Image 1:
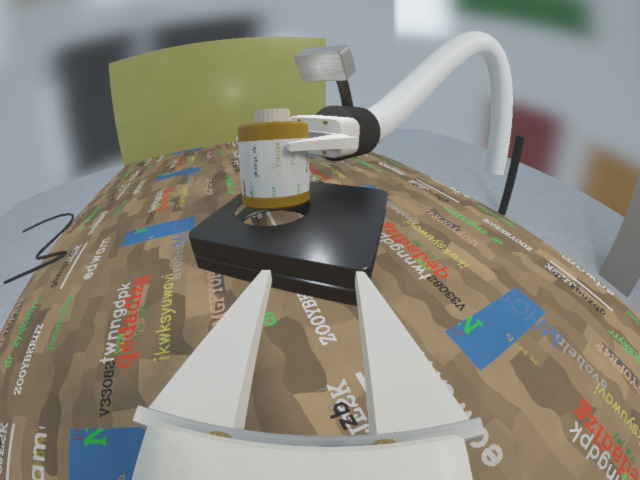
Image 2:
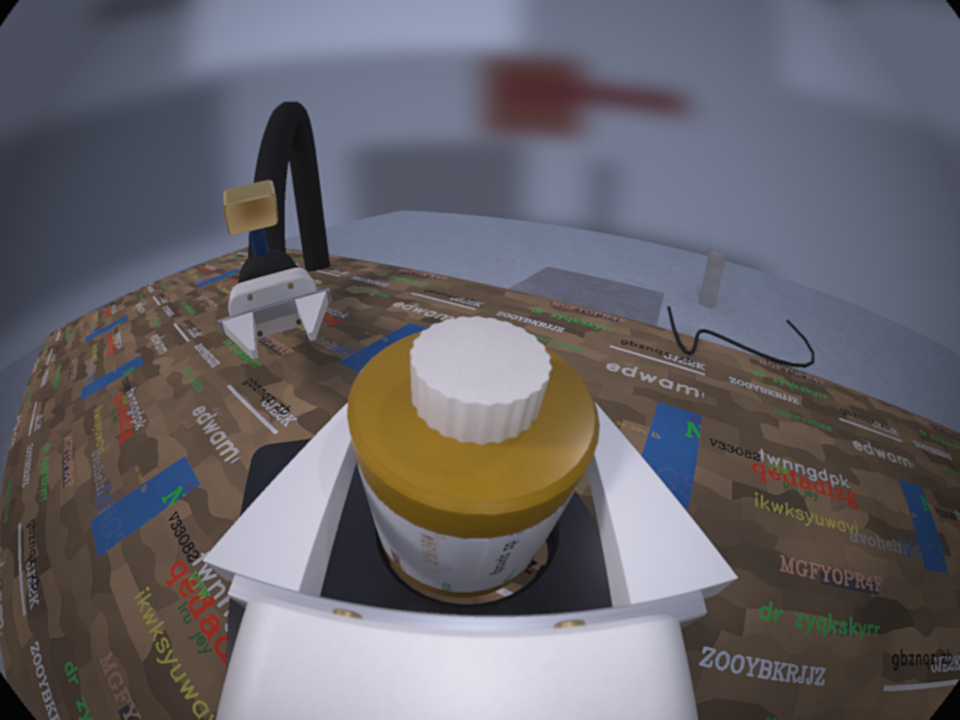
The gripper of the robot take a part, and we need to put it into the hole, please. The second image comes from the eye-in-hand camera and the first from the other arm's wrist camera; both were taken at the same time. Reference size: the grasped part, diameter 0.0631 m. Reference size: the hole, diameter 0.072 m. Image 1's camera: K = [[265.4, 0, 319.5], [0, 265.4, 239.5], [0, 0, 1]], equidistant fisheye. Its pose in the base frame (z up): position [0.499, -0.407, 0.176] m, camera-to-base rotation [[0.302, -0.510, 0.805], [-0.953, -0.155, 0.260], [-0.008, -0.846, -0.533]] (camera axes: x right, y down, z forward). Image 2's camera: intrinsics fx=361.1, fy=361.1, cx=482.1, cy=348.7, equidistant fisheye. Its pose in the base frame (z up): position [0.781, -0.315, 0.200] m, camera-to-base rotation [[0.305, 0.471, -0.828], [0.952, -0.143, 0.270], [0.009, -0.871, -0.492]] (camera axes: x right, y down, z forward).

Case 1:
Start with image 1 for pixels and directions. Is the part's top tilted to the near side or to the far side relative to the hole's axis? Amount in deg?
Far side, 8.8 degrees

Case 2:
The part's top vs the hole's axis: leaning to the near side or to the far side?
Far side

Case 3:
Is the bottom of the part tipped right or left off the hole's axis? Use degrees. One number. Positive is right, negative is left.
-1.5

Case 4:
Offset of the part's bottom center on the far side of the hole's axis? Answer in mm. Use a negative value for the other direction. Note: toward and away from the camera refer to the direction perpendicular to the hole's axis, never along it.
0.7

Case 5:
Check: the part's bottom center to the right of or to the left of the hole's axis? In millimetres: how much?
Right, 4.4 mm

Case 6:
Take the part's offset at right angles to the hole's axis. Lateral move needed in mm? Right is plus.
-4.4 mm
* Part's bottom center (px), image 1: x=276, y=200
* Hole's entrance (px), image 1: x=272, y=206
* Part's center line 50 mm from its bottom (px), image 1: x=273, y=147
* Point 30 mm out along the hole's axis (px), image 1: x=269, y=176
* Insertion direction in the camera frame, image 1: [0.01, 0.85, 0.53]
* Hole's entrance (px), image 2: x=467, y=523
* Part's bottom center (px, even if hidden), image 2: x=460, y=523
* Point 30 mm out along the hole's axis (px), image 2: x=465, y=477
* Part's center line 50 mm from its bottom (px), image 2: x=469, y=448
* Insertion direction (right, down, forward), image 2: [-0.01, 0.87, 0.49]
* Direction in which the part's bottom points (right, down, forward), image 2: [-0.10, 0.80, 0.59]
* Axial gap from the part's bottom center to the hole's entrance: 5.3 mm
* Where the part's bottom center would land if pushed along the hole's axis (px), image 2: x=460, y=530
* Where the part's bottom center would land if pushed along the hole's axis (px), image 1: x=276, y=205
